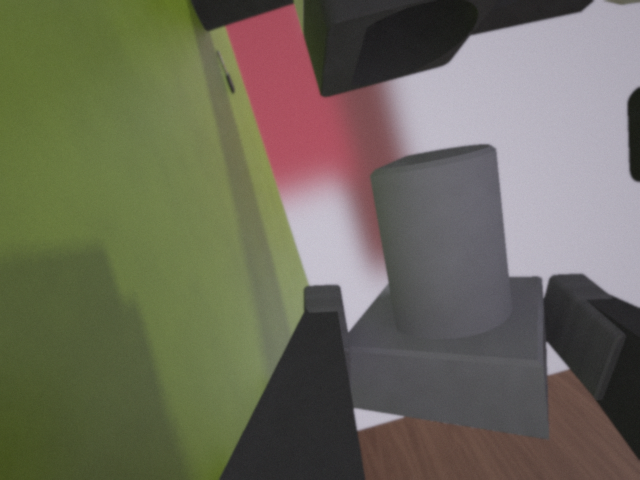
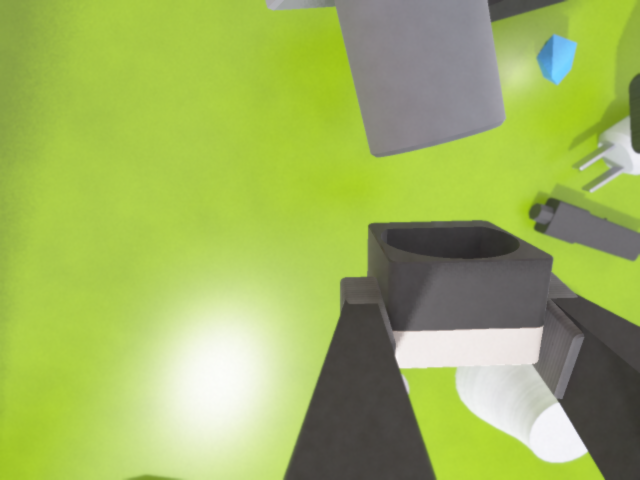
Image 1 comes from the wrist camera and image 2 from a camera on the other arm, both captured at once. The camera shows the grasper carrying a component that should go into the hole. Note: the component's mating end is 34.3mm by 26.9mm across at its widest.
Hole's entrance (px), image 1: x=400, y=49
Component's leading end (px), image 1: x=423, y=156
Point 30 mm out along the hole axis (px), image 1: x=434, y=166
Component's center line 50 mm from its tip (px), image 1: x=448, y=331
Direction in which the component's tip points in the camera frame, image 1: [-0.20, -0.95, -0.23]
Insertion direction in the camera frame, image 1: [-0.27, -0.96, 0.01]
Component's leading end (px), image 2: x=435, y=141
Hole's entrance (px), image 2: x=447, y=237
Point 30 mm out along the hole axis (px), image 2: x=455, y=126
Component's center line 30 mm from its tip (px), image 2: x=410, y=19
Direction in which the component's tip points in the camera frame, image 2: [0.26, 0.94, 0.22]
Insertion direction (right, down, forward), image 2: [0.02, 0.96, 0.28]
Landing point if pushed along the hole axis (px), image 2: x=429, y=237
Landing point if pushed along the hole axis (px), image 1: x=395, y=58
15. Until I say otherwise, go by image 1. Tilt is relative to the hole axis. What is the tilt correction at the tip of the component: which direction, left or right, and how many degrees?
Left, 8°
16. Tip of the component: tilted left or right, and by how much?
Right by 8°
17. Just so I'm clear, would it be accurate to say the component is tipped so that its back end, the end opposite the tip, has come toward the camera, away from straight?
No
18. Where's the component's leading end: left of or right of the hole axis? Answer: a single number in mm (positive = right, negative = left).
-1.8
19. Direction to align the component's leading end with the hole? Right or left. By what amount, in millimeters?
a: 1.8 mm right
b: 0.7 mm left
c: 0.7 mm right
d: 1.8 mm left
a
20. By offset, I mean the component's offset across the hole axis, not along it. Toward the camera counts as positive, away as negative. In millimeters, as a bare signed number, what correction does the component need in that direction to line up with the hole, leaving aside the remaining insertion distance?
4.6
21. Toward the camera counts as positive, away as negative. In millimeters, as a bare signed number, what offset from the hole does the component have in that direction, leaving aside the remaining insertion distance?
-4.6
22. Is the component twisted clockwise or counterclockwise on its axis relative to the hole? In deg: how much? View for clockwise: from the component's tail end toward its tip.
Counterclockwise, 34°
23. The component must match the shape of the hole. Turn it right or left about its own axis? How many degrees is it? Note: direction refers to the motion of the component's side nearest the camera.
Right, 34°
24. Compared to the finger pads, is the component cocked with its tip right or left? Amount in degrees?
Left, 10°
